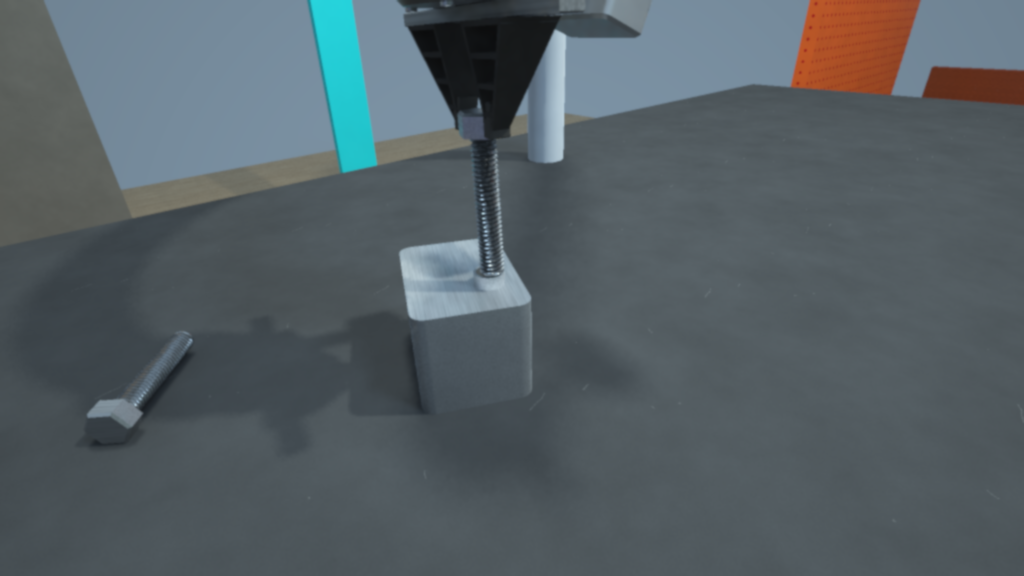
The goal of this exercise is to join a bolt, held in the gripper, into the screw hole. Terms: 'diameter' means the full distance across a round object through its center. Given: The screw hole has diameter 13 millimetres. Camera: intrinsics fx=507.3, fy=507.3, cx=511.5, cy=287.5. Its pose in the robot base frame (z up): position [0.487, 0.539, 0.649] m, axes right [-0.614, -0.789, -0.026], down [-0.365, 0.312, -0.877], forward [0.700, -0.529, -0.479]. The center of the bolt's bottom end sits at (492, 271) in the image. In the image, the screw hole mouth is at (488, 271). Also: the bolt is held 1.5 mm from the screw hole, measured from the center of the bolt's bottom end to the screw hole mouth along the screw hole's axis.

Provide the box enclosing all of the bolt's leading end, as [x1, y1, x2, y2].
[480, 266, 504, 276]
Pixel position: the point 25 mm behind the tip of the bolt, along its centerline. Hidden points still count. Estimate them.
(488, 222)
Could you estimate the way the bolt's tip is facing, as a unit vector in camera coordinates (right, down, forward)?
[0.04, 0.89, 0.45]
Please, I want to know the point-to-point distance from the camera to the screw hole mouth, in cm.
25.1 cm
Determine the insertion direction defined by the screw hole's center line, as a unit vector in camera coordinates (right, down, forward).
[0.03, 0.88, 0.48]
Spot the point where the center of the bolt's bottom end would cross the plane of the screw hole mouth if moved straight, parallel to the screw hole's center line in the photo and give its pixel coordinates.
(492, 274)
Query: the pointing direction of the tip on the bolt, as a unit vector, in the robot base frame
[-0.04, 0.00, -1.00]
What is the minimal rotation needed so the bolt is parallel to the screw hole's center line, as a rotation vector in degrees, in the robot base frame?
[0, -2, 0]
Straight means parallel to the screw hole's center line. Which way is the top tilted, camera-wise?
Away from the camera.
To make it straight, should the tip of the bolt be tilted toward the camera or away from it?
The tip should be tilted 1.9° away from the camera.
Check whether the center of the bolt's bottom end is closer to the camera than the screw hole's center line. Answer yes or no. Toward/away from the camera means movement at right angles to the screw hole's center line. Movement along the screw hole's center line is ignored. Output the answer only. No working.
Yes
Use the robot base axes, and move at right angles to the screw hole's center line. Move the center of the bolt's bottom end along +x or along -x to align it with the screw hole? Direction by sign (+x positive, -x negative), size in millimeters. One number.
3.8
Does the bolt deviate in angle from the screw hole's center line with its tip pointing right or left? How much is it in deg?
1.0° right
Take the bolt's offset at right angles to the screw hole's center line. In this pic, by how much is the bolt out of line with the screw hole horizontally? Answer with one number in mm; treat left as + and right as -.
-1.8 mm
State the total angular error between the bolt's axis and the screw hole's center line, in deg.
2.2
